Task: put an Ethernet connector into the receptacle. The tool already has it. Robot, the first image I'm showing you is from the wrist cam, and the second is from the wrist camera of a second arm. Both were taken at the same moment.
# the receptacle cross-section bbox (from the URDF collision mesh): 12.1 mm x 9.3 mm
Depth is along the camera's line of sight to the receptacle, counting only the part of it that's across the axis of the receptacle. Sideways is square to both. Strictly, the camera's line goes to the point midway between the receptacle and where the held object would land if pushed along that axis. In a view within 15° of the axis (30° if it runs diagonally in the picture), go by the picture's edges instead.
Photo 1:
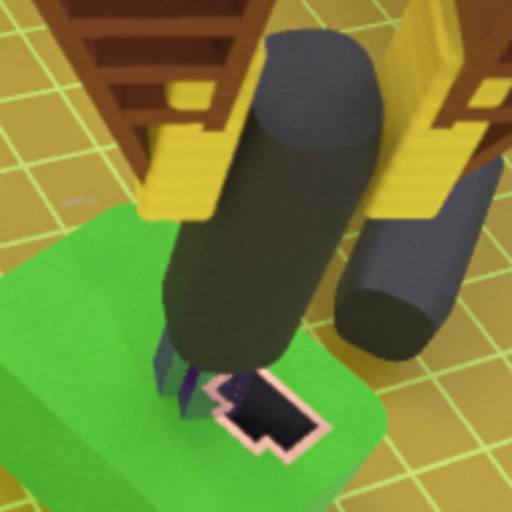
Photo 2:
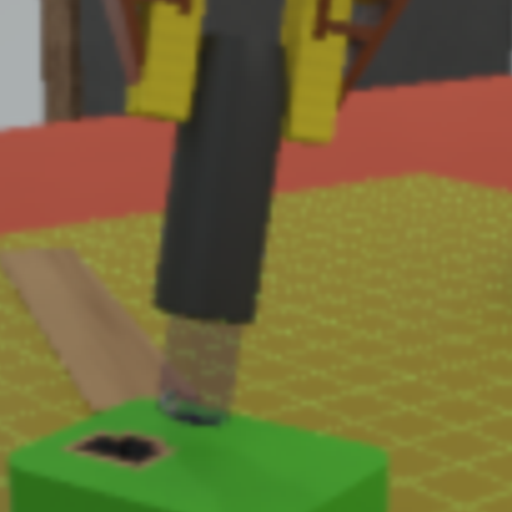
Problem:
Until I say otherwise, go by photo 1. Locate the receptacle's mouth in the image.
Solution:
[266, 407]
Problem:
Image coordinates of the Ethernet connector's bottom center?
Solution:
[199, 376]
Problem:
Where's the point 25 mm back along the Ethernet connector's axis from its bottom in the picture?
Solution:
[243, 266]
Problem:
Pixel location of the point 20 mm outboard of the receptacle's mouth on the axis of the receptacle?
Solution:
[334, 305]
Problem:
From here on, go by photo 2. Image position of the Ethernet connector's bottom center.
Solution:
[188, 418]
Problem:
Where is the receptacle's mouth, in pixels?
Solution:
[119, 449]
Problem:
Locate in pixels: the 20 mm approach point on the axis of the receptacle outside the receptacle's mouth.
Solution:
[117, 316]
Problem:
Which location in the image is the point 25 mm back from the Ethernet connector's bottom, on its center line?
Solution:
[212, 247]
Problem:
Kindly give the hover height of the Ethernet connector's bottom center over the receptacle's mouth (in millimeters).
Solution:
4.2
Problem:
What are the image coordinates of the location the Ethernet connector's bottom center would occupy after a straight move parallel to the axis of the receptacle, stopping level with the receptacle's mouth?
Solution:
[188, 445]
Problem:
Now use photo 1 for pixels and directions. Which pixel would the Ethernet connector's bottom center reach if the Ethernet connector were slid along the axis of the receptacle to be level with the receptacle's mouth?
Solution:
[188, 397]
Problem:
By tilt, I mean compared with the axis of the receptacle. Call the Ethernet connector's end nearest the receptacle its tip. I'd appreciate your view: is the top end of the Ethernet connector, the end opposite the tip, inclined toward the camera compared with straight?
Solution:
Yes
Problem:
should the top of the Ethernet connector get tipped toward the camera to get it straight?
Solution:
no
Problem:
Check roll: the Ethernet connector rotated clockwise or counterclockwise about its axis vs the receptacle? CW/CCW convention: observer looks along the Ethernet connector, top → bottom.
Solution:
Clockwise
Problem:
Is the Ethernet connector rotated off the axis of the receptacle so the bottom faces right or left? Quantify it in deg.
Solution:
4° right
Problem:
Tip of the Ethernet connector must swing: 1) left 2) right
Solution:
1
